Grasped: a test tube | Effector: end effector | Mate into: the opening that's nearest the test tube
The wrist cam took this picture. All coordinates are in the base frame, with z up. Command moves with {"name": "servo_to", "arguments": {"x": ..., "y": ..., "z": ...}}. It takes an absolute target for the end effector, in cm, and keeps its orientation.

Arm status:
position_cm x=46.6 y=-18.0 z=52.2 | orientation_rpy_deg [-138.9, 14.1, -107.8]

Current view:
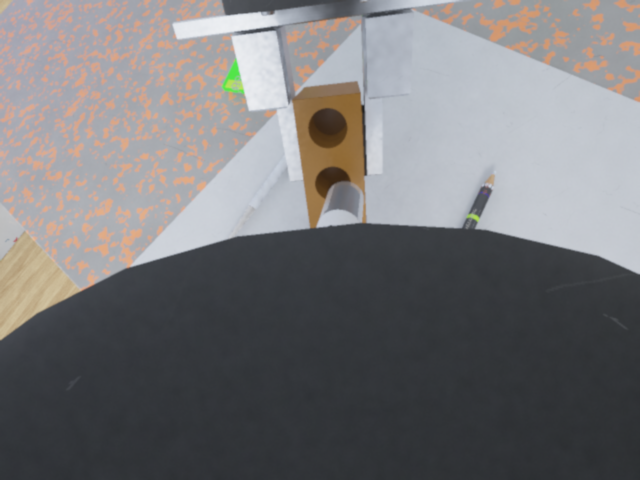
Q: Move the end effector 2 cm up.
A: {"name": "servo_to", "arguments": {"x": 46.6, "y": -18.0, "z": 54.2}}
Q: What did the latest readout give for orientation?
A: [-138.9, 14.1, -107.8]
